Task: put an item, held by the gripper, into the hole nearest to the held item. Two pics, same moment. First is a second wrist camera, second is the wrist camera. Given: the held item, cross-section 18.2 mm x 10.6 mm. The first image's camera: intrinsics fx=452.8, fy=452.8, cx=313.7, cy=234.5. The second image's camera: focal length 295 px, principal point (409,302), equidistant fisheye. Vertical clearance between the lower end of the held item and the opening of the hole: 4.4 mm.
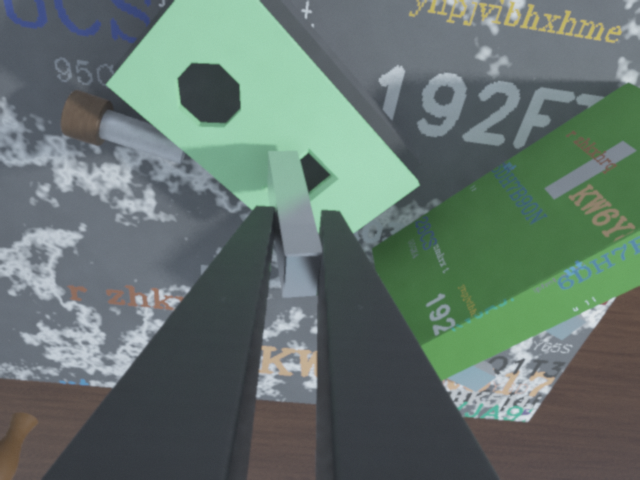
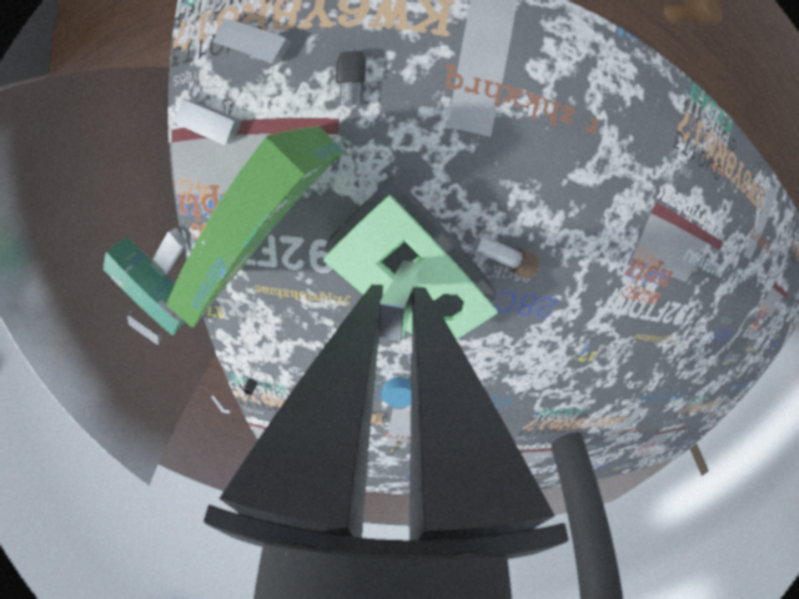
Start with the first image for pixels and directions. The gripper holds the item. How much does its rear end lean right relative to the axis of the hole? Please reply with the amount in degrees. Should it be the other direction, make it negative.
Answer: +9
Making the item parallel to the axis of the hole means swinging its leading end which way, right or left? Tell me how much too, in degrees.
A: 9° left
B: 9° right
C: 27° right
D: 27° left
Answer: B
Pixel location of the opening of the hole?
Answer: (300,183)
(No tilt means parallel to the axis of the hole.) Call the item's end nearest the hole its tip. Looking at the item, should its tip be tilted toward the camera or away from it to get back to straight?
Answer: away
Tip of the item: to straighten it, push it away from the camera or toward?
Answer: Away
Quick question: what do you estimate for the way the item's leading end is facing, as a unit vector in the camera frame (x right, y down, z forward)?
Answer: [-0.16, -0.67, 0.73]
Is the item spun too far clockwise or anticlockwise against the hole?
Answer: anticlockwise
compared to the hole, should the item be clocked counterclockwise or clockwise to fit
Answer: clockwise
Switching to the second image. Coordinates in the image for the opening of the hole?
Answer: (399,260)
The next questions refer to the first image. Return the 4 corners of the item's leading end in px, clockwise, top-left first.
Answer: (269,151), (295,151), (293,189), (268,189)
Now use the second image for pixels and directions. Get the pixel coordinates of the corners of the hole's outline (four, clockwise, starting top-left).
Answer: (378,263), (405,241), (421,257), (395,278)
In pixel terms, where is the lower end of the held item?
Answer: (411,275)
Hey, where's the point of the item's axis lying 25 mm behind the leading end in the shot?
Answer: (403,294)
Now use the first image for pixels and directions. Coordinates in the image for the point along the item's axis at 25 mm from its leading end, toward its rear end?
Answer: (289,213)
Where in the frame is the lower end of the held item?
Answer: (281,171)
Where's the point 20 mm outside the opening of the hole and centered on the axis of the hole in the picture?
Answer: (299,210)
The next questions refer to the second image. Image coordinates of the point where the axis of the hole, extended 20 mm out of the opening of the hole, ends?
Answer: (398,278)
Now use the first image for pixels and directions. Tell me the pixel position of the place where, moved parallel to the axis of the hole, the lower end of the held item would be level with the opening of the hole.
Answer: (282,165)
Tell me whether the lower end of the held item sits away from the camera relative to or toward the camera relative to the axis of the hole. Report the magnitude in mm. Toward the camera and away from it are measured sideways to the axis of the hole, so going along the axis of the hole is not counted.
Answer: 7.0 mm toward
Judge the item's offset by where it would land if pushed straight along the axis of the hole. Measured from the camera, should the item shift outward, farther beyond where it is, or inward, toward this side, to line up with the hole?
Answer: Outward
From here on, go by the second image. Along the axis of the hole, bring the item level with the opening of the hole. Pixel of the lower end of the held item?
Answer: (411,272)
